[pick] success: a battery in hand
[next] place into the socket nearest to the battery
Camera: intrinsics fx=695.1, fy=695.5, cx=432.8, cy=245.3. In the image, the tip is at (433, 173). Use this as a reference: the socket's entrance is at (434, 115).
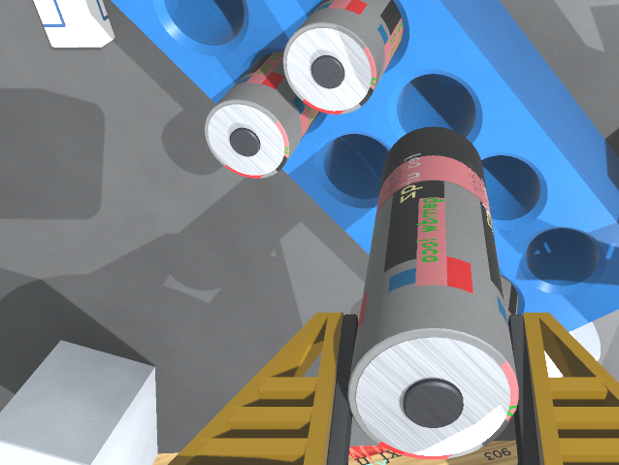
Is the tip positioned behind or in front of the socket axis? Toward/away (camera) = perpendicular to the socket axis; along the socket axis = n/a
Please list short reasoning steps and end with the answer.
Tip at (433, 173), socket at (434, 115)
Gap along the axis ≈ 40.6 mm
Pushed straight in, it lands at (458, 93)
Its miss has a component of 28.7 px toward the viewer
Scale that way ≈ 3.51 px/mm
Offset = 28.7 / 3.51 = 8.2 mm
=> in front
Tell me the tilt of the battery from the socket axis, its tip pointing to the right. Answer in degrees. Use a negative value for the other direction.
-7
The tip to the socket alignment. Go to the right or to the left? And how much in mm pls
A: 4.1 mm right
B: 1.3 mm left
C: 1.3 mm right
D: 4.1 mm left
D
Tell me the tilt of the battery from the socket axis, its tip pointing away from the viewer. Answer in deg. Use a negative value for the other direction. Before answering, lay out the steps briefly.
If it were straight, the battery would be seen about 32° from end-on
It's seen about 23° from end-on
Its rear end leans 32 - 23 = 9° toward the viewer, so its tip points away from the viewer
=> 9
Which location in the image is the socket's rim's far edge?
(423, 148)
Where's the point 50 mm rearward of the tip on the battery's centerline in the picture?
(433, 307)
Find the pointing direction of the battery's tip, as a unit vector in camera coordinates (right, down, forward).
[0.00, -0.49, 0.87]
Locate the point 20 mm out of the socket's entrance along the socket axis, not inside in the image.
(421, 152)
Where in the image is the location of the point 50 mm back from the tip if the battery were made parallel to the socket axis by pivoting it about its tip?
(380, 339)
